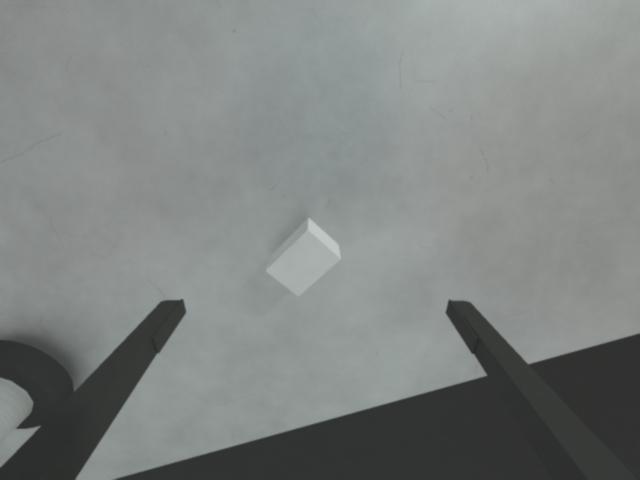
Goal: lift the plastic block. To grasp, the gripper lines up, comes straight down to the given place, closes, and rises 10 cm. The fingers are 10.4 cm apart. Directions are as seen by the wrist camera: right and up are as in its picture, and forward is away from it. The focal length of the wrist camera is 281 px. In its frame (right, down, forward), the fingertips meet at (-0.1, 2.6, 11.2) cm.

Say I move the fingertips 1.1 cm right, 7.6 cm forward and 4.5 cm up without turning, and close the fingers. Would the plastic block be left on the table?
Yes

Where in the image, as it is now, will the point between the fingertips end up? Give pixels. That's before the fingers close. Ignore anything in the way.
(334, 211)

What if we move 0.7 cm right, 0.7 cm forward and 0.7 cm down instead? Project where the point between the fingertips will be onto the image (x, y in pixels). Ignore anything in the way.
(332, 318)
